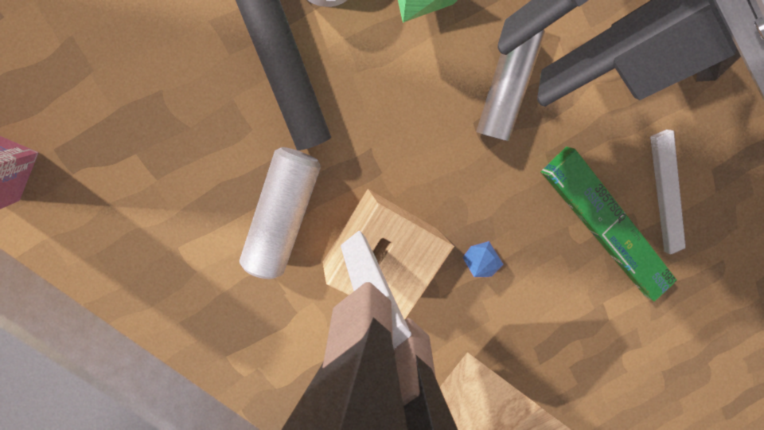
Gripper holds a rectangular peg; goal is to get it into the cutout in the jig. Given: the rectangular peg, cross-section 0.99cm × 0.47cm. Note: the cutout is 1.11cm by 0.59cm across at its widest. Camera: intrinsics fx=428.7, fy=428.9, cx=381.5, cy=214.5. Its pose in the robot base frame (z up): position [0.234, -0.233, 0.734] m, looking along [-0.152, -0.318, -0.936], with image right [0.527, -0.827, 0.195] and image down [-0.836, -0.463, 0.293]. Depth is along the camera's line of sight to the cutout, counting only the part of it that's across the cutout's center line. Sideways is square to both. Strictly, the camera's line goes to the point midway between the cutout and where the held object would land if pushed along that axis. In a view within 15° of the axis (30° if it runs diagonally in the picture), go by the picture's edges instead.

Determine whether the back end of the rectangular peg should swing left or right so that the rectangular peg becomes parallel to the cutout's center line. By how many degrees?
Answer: 0°
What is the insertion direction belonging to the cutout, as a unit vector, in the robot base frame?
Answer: [0.00, 0.00, -1.00]
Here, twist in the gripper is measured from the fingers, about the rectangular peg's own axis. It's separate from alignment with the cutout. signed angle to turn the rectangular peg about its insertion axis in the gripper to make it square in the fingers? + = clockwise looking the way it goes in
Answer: -5°
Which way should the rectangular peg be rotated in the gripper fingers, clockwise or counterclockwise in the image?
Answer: Counterclockwise
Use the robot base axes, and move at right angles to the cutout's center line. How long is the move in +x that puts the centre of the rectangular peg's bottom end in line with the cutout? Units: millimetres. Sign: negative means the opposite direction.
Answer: 0.0
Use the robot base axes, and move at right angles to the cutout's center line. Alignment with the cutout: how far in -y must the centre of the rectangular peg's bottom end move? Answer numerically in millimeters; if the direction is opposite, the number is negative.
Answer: 14.7
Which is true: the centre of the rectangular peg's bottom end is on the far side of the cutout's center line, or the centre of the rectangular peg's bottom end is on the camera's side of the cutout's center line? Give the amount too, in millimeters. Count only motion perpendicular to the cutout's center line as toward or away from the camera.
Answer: camera's side, 12.0 mm
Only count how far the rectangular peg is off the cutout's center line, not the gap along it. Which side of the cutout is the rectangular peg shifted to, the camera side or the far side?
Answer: The camera side, 12.0 mm.
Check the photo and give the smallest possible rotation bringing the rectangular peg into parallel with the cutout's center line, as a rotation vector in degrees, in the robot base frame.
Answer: [0, 0, 0]
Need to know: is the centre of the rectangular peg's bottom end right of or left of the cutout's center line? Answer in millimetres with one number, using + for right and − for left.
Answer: -8.5
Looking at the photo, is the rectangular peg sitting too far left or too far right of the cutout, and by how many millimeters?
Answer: Too far left, 8.5 mm
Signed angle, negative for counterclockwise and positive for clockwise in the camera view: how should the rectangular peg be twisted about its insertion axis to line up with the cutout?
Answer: -20°
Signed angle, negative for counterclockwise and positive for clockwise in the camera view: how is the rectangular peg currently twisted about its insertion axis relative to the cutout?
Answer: 20°
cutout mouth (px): (380, 251)
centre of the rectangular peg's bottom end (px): (353, 242)
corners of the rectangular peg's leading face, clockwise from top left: (339, 245), (359, 229), (366, 238), (347, 254)
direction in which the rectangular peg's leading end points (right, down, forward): [-0.20, -0.29, 0.94]
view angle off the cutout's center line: 25°
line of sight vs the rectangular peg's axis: 22°
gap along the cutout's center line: 7.5 mm
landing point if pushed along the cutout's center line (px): (351, 235)
